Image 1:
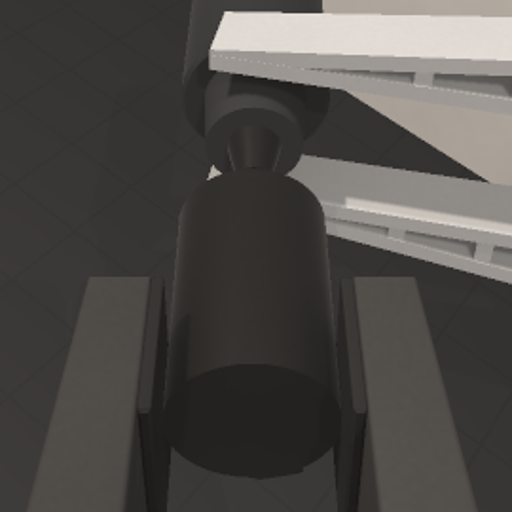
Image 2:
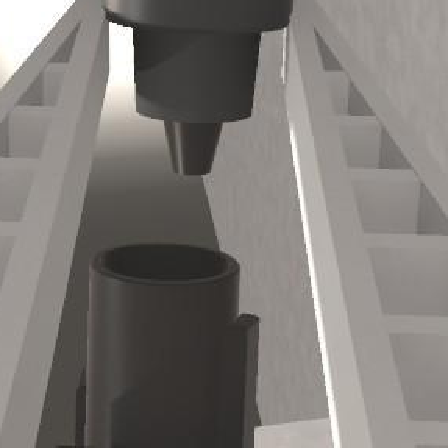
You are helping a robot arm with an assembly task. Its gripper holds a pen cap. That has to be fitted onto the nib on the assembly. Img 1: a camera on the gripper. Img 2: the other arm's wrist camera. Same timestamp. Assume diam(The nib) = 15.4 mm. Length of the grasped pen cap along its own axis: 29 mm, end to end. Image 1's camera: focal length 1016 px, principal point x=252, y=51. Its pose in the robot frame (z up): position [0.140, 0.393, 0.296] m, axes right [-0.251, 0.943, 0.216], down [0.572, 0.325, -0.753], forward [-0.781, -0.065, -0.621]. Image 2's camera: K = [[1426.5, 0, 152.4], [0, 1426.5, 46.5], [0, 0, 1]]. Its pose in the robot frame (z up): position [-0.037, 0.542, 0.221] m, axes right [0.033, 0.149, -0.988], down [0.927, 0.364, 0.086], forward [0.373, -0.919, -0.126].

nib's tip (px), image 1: x=253, y=180
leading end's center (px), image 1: x=252, y=223
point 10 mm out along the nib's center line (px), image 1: x=252, y=231
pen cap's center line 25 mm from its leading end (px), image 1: x=252, y=388
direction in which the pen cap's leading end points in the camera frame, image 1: [0.00, -0.55, 0.83]
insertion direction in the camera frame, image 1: [0.02, -0.55, 0.83]
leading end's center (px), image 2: x=165, y=261
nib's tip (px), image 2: x=191, y=171
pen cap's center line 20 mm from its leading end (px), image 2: x=159, y=418
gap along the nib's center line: 0.011 m
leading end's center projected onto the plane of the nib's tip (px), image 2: x=168, y=169
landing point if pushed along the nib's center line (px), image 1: x=253, y=164
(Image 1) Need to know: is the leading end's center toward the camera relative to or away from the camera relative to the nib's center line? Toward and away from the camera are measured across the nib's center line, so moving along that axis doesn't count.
toward
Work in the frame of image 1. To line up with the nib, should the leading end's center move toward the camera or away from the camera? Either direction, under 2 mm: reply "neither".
away
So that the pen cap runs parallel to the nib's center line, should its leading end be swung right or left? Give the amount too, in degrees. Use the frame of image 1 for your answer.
right, 1°
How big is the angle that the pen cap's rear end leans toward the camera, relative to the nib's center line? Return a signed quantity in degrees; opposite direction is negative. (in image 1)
0
